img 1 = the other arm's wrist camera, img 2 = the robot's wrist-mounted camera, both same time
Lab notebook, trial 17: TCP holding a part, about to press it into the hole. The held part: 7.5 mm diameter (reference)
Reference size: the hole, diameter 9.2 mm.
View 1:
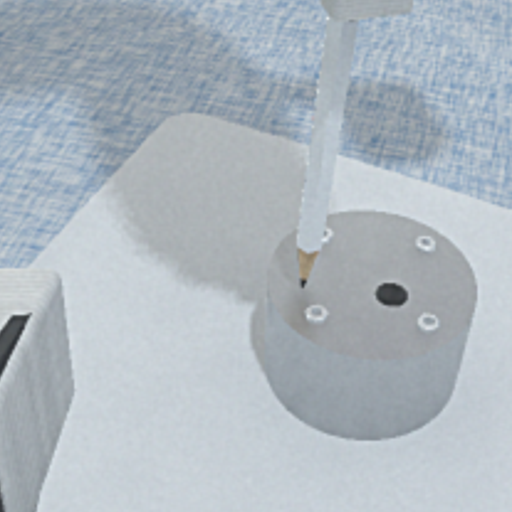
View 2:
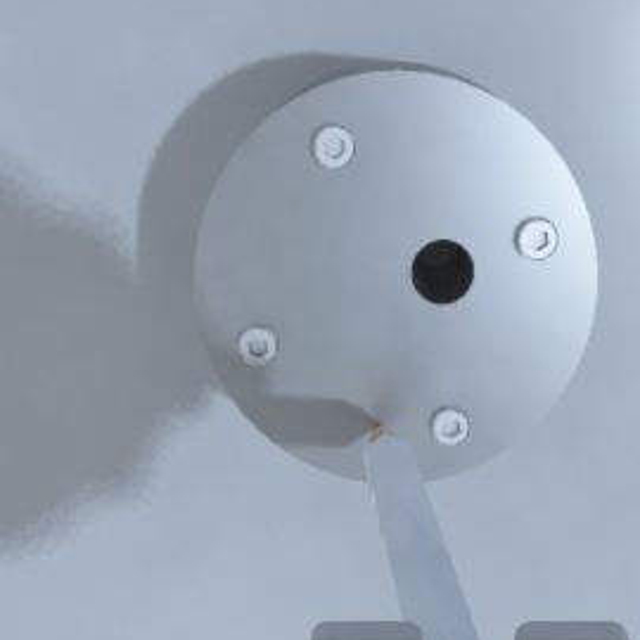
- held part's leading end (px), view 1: [302, 287]
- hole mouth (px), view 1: [391, 294]
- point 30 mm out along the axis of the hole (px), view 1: [405, 212]
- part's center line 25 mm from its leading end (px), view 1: [312, 223]
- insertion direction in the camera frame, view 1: [-0.04, 0.69, 0.72]
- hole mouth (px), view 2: [442, 272]
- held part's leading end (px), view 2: [378, 425]
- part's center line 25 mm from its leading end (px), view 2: [392, 474]
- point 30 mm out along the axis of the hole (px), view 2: [453, 316]
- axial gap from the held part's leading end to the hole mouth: 0.2 mm
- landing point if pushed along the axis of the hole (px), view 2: [378, 425]
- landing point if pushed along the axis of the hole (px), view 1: [302, 287]
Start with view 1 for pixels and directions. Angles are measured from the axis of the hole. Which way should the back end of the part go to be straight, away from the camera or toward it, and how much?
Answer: Away from the camera, 3 degrees.
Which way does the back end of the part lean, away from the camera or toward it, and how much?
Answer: Toward the camera, 3 degrees.
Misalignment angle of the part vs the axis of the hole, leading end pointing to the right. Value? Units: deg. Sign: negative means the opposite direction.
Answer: -3
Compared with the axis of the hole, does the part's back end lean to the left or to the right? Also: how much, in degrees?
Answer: 3 degrees right
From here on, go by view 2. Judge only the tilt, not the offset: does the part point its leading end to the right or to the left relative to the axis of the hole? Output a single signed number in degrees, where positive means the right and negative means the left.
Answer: -4
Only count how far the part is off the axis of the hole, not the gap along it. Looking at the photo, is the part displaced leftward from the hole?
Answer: Yes
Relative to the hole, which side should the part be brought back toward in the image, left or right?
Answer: Right
